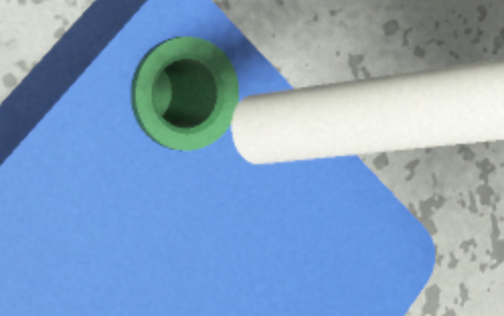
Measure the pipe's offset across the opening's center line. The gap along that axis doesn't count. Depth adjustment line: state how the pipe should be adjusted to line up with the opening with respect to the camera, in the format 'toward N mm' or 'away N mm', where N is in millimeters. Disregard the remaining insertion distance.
away 10.4 mm

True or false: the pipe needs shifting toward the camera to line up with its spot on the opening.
False

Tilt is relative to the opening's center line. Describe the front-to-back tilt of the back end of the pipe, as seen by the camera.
Leaning away from the camera

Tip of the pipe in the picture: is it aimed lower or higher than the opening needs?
lower

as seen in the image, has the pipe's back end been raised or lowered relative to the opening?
it's been raised.

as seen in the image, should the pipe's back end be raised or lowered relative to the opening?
it should be lowered.

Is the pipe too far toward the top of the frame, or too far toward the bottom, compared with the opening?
Too far toward the bottom
